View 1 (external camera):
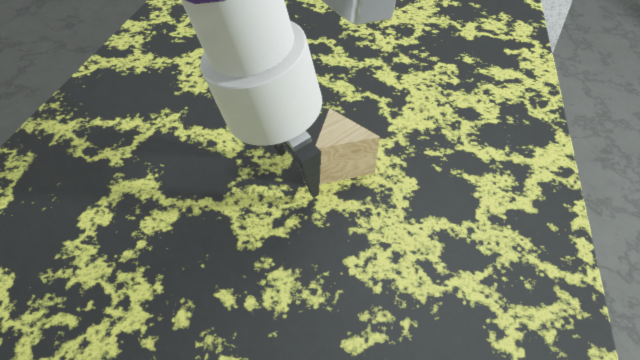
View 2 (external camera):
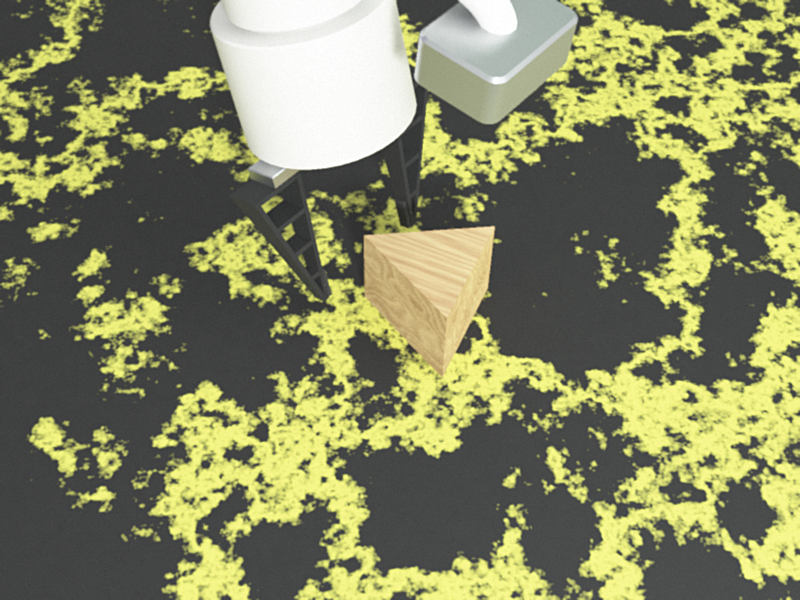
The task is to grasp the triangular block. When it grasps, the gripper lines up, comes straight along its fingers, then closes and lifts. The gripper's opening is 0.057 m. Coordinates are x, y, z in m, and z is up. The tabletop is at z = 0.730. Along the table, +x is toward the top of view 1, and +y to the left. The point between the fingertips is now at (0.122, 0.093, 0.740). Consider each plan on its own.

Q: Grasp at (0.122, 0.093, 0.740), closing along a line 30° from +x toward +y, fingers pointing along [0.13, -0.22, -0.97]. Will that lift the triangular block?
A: No.

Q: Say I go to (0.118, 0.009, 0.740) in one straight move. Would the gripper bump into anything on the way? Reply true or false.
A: true

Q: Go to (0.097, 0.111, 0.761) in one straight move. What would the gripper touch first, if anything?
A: Nothing

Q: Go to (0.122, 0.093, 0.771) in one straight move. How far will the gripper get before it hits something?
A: All the way

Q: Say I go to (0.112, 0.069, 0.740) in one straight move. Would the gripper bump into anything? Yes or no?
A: No
